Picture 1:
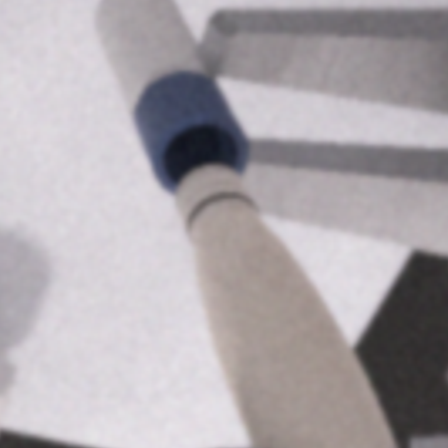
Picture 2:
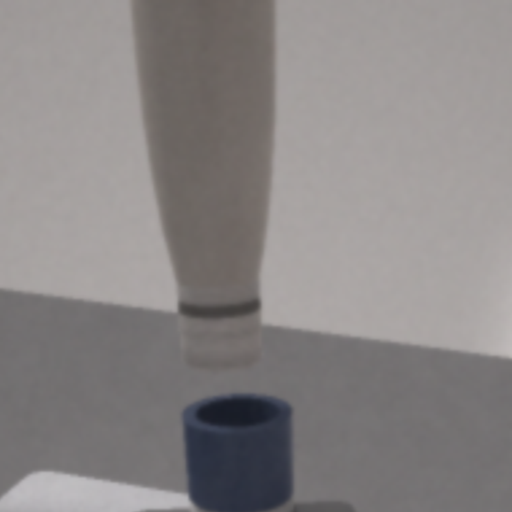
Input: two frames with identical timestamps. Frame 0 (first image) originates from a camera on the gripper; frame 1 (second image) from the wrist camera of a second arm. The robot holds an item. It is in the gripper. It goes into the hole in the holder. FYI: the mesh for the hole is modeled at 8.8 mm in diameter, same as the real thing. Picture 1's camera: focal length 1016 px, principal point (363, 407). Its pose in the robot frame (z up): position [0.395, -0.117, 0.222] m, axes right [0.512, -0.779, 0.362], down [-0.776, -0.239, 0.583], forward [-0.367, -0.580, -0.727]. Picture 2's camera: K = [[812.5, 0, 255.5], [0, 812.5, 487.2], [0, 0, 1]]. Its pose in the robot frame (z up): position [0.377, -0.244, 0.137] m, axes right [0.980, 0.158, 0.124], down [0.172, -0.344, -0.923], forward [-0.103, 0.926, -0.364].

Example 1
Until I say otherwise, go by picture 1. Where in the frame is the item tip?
(209, 194)
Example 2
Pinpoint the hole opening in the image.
(201, 157)
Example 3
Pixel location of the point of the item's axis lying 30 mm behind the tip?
(294, 379)
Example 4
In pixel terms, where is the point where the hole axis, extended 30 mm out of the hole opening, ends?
(281, 330)
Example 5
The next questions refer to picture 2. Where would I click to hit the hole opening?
(237, 411)
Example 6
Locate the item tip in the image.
(222, 360)
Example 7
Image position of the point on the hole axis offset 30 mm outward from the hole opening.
(222, 91)
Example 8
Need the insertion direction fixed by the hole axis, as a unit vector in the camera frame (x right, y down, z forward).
[0.03, 0.90, 0.43]
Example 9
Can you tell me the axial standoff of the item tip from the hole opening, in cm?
0.6 cm
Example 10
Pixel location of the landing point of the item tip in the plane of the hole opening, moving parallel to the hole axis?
(225, 412)
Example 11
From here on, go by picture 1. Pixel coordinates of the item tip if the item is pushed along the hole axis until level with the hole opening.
(197, 166)
